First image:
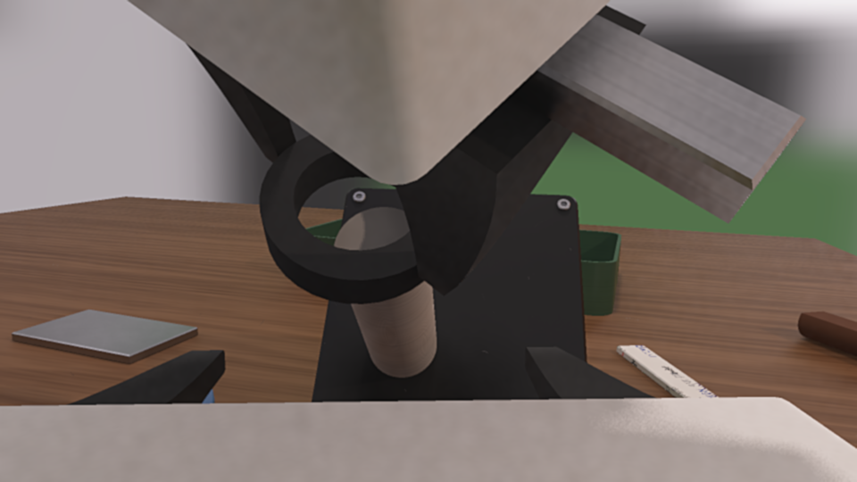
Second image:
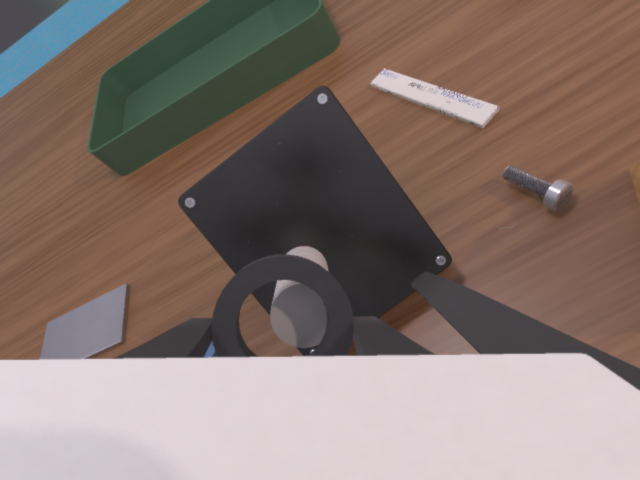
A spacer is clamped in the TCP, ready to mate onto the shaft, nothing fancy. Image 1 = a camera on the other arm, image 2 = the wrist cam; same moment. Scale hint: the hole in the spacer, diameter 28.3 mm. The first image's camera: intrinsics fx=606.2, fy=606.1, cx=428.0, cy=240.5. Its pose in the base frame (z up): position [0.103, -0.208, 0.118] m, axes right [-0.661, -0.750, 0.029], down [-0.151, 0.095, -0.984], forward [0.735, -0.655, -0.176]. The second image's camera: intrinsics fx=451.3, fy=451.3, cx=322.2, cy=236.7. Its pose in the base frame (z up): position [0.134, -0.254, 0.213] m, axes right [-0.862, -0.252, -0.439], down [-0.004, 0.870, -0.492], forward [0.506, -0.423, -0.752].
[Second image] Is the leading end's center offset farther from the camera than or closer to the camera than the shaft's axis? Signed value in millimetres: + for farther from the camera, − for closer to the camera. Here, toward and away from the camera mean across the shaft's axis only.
0.5
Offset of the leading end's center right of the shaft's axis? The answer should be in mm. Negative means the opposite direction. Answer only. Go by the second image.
-6.6
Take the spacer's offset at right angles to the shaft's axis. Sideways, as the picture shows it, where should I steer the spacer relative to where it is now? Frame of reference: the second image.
Further right
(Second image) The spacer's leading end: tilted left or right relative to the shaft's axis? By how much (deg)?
left, 2 degrees
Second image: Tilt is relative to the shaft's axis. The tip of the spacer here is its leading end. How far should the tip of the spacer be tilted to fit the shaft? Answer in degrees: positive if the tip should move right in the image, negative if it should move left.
+2°
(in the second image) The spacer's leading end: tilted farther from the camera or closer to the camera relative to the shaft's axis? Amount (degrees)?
farther, 9 degrees
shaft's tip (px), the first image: (381, 247)
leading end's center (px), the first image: (359, 223)
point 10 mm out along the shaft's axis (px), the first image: (376, 224)
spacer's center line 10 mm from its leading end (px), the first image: (359, 197)
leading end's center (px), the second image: (283, 319)
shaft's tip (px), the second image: (303, 316)
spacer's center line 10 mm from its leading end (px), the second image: (283, 326)
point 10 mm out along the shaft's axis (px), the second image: (303, 327)
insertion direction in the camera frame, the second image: [-0.04, -0.17, 0.99]
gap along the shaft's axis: 3.4 mm
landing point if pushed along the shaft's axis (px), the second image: (283, 316)
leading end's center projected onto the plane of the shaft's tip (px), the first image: (361, 231)
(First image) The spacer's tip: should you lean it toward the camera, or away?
away
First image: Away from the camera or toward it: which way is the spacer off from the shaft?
away
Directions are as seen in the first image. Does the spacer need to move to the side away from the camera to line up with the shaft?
No
